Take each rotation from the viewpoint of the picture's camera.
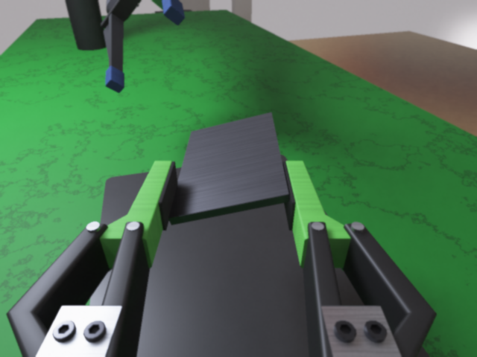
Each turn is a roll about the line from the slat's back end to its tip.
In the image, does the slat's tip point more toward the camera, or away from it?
away
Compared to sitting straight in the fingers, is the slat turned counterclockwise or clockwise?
counterclockwise
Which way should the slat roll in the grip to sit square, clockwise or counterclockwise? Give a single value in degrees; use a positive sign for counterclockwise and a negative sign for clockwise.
-15
